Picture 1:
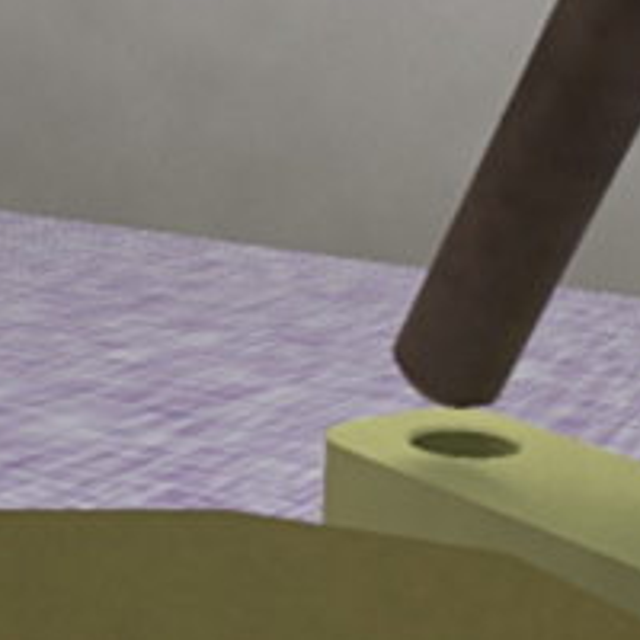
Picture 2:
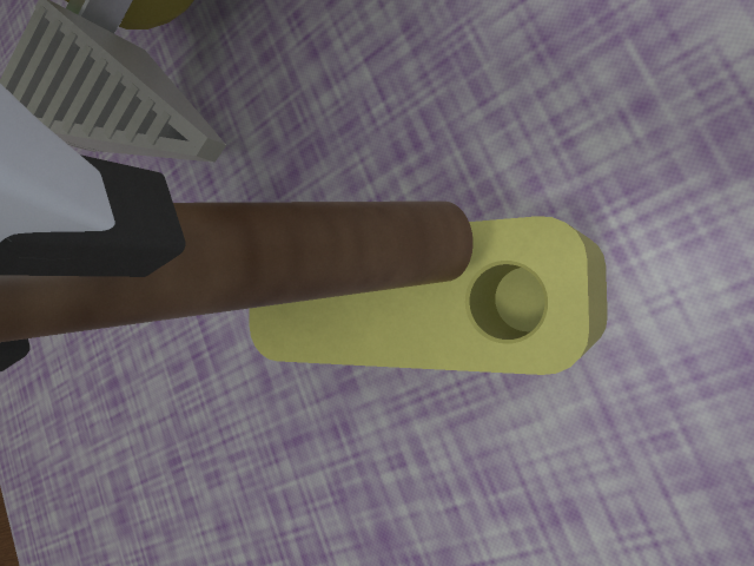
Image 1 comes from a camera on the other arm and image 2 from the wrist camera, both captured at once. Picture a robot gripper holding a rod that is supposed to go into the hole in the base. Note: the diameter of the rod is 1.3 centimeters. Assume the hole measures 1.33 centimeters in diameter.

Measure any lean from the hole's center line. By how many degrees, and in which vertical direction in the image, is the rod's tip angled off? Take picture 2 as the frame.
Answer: 7° up

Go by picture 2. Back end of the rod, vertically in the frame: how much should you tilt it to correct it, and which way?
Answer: 7°, up

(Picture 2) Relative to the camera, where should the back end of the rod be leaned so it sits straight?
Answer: Toward the camera

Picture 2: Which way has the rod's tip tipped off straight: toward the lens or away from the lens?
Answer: Toward the lens, by 24°.

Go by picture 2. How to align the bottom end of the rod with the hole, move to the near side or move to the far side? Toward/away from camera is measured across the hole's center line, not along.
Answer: Near side

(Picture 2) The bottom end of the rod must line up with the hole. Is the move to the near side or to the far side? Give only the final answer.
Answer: Near side
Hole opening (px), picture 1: (465, 440)
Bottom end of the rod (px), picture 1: (440, 383)
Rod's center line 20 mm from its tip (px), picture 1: (516, 230)
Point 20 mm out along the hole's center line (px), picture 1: (476, 276)
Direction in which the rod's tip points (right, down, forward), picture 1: [-0.41, 0.81, 0.43]
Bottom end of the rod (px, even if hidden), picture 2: (450, 241)
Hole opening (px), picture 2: (505, 302)
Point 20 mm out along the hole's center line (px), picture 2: (469, 306)
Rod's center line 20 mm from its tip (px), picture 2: (351, 248)
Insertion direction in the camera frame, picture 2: [0.47, 0.00, 0.88]
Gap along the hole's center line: 10 mm
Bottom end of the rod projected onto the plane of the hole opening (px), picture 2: (469, 244)
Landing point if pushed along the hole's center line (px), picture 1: (434, 467)
